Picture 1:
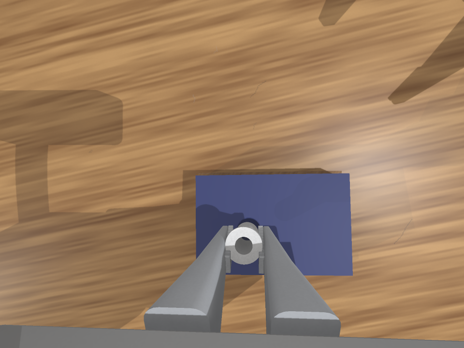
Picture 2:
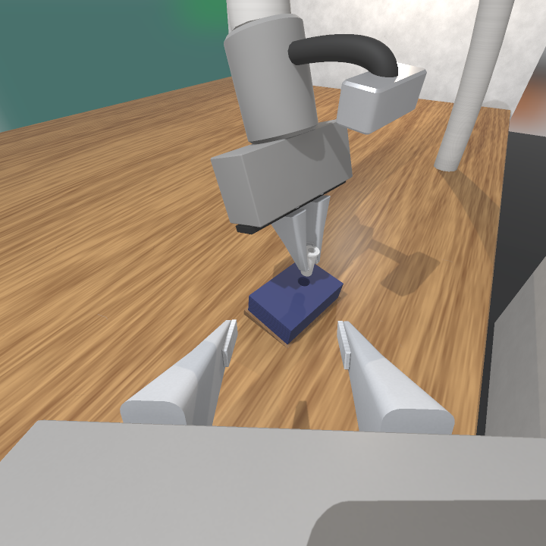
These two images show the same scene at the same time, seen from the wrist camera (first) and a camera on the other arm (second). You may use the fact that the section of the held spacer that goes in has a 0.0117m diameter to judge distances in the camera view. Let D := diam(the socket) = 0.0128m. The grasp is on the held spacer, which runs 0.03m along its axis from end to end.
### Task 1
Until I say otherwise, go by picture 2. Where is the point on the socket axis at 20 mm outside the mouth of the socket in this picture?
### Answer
(307, 268)
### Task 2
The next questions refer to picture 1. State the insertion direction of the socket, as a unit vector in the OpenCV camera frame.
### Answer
[0.07, 0.05, 1.00]
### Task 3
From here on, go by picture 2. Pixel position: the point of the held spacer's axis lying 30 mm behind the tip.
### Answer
(311, 250)
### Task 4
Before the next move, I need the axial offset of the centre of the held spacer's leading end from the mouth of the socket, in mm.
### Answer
13 mm
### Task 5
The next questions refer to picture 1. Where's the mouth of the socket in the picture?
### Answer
(248, 229)
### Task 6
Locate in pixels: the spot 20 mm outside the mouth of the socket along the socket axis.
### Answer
(248, 234)
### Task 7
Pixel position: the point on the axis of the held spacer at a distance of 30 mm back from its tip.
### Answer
(243, 245)
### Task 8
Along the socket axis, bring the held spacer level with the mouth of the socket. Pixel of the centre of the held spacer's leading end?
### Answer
(247, 229)
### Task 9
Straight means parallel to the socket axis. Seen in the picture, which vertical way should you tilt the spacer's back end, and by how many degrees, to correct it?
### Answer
Up, 2°
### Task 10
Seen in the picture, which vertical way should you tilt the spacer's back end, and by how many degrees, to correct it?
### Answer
Up, 2°
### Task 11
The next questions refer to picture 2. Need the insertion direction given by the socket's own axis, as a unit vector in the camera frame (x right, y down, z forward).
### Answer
[-0.10, 0.69, 0.72]
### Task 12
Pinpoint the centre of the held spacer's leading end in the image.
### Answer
(306, 272)
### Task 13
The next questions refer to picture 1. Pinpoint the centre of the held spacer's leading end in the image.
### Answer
(247, 233)
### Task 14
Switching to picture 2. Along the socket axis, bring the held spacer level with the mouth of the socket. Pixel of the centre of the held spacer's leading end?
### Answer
(304, 280)
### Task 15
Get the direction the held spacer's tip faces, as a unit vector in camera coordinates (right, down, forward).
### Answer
[-0.09, 0.72, 0.68]
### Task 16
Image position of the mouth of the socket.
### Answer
(303, 281)
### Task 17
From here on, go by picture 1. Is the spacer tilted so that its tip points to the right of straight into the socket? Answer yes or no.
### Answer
yes
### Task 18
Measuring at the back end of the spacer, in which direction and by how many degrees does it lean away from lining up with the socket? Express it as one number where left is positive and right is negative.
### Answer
+2°
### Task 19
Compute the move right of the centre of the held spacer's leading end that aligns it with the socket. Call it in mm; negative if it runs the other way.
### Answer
1
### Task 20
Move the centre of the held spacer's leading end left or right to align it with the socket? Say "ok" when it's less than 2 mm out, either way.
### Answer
ok
